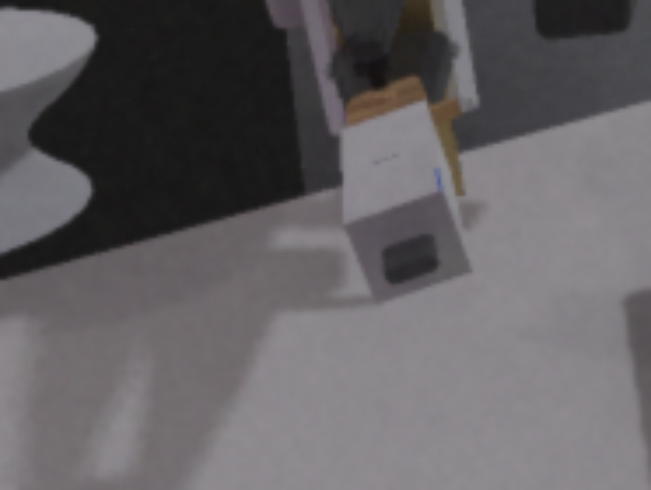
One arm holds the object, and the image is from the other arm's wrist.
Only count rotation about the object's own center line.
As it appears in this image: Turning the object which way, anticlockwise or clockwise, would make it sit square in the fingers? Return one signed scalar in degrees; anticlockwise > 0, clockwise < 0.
-9.0
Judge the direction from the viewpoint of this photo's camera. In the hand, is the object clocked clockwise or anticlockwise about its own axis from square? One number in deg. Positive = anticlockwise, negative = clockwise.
+9.0
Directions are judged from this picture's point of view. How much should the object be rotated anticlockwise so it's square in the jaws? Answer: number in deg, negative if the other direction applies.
-9.0
